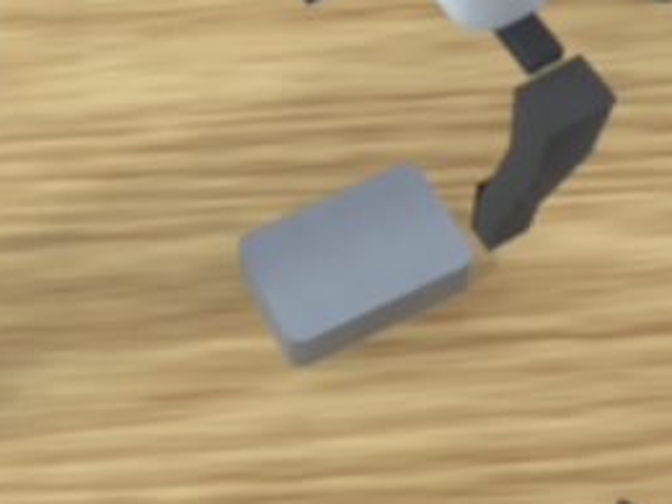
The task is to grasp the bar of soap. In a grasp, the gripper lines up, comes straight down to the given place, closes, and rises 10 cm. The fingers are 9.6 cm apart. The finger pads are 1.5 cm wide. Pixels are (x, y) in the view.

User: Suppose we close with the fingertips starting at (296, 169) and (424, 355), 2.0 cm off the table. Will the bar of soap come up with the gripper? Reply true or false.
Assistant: true
